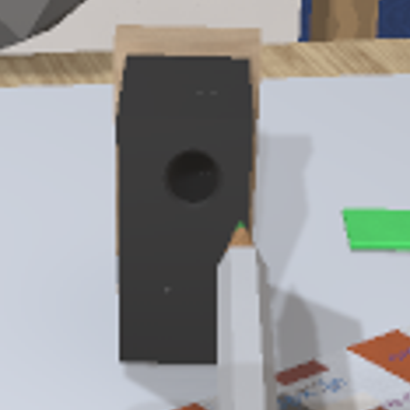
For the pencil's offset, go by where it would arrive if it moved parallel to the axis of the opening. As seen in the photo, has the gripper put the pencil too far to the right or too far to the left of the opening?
It has put it too far to the right.
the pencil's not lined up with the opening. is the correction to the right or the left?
to the left
